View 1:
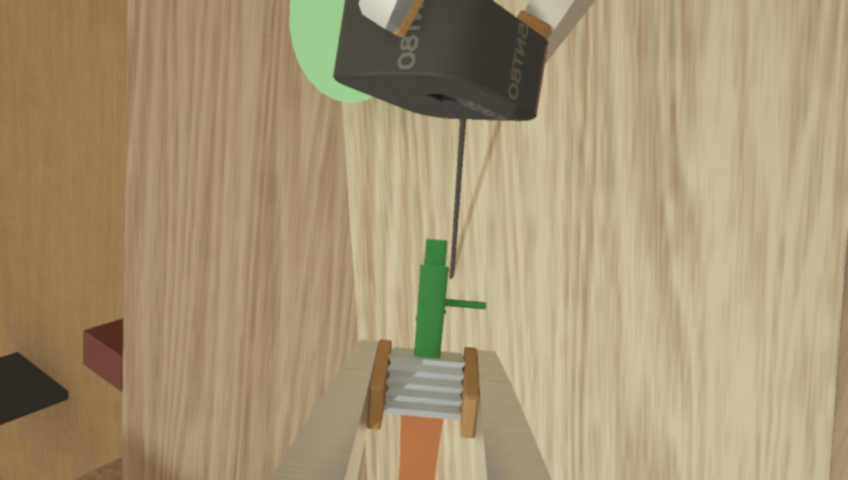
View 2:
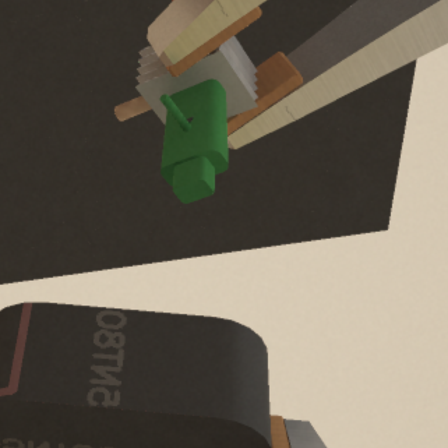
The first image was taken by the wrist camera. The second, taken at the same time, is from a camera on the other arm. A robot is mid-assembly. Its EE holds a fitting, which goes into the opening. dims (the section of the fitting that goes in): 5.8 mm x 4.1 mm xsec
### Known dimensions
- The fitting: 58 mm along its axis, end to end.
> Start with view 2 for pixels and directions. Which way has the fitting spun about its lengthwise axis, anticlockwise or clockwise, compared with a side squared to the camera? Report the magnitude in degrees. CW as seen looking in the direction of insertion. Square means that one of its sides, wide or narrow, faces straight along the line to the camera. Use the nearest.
30° clockwise
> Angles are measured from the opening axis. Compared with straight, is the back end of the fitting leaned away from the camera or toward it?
Toward the camera
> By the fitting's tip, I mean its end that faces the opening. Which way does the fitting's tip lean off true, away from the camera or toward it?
Away
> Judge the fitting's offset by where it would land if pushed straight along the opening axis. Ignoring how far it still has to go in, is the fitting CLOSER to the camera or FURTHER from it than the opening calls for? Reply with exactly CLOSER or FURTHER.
CLOSER
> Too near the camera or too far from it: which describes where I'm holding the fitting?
Too near the camera.
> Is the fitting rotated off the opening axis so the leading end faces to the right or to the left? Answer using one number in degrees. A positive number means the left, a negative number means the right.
0
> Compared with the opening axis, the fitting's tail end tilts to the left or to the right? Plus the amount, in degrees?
0°
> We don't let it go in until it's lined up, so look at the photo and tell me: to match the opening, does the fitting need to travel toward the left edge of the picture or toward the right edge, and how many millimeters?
Toward the left edge, 7.4 mm
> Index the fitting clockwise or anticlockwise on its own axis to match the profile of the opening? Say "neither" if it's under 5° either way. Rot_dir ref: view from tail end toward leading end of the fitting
Anticlockwise
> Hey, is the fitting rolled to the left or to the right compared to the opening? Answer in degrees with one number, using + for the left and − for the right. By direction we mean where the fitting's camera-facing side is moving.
34
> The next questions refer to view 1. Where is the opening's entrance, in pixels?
(443, 98)
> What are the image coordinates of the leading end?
(436, 240)
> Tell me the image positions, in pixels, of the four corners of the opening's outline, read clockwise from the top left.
(425, 94), (443, 94), (460, 102), (442, 101)
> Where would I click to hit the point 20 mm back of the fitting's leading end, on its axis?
(427, 346)
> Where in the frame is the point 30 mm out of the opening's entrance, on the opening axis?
(420, 243)
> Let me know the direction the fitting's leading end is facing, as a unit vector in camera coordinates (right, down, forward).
[0.08, -1.00, 0.05]
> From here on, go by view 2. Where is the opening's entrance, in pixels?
(133, 372)
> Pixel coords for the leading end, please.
(193, 191)
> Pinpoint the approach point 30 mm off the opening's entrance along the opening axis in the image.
(144, 222)
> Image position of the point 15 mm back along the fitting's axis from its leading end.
(195, 123)
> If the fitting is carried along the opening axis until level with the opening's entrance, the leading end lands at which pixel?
(189, 337)
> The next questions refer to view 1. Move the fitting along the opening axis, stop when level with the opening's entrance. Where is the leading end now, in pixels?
(460, 89)
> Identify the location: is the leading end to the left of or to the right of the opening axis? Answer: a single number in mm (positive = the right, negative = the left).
3.1
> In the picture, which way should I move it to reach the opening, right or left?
left
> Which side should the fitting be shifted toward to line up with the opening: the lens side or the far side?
the far side
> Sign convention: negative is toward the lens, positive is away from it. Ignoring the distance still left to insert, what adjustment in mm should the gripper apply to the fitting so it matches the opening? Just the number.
10.8
